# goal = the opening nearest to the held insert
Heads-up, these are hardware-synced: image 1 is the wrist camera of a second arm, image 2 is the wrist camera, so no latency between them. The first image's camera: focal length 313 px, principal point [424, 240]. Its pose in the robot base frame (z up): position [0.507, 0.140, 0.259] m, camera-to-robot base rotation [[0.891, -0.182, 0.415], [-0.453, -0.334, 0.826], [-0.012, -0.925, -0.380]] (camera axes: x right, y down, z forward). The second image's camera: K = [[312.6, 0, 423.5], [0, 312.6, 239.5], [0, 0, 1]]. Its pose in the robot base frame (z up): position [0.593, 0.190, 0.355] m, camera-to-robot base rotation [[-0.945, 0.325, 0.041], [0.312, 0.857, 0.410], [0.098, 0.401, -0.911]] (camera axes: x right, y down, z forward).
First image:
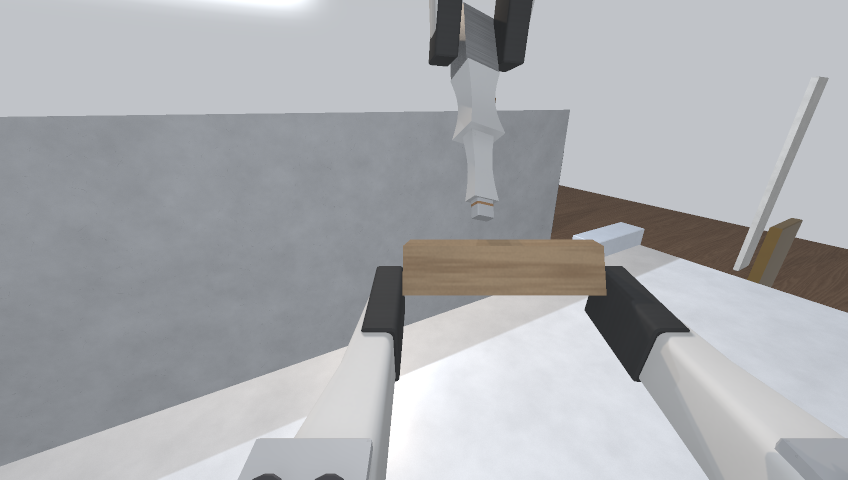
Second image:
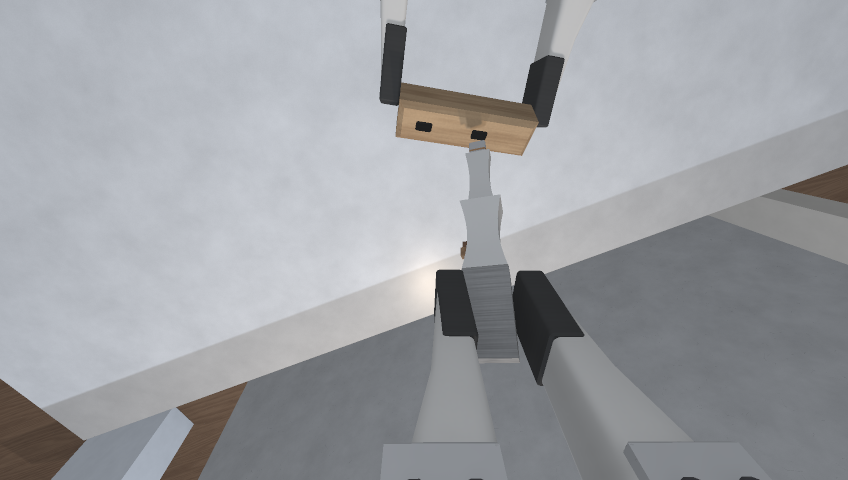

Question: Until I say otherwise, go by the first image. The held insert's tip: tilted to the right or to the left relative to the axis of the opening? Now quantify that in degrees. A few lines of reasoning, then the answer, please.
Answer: Tip at [483, 218]
50 mm back along its center line: [475, 88]
If it were straight, that would be at [480, 68]
The difference has a component of 5.3 px to the left
At about 2.96 px/mm, that's 5.3 / 2.96 = 1.8 mm
Its back end leans asin(1.8 / 50) = 2° that way, so its tip points to the right
Answer: right, 2°
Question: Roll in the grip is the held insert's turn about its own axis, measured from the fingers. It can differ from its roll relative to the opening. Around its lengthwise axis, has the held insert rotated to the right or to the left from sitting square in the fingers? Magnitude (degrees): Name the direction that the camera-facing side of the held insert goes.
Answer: right, 19°
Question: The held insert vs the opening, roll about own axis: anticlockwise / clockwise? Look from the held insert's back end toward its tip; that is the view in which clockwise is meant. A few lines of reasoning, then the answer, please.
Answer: Across its tip, its midline runs from [474, 216] to [491, 219]
Matched to the opening, that would run from [472, 218] to [493, 218]
So it's rolled about 27° anticlockwise
Answer: anticlockwise
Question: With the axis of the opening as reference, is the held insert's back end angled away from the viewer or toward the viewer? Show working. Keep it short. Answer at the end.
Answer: Tip at [483, 218]
50 mm back along its center line: [475, 88]
If it were straight, that would be at [480, 68]
The difference has a component of 16.5 px away from the viewer
At about 1.74 px/mm, that's 16.5 / 1.74 = 9.5 mm
Its back end leans asin(9.5 / 50) = 11° that way, so its tip points toward the viewer
Answer: away
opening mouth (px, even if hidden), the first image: [478, 241]
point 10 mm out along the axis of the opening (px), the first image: [477, 210]
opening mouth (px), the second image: [478, 135]
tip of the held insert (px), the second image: [477, 144]
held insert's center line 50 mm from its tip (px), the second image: [485, 258]
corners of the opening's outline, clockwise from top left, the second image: [472, 129], [488, 132], [484, 140], [469, 138]
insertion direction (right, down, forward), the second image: [-0.01, -0.78, 0.63]
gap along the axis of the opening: 7.3 mm
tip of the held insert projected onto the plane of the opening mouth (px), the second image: [475, 134]
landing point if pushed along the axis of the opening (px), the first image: [483, 241]
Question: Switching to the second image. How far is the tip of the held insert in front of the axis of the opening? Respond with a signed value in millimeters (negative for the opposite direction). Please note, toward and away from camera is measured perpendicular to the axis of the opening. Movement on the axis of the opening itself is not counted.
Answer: 0.9
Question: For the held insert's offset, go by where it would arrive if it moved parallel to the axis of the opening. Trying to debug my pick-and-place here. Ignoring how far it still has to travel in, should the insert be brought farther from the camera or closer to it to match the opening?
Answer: Farther
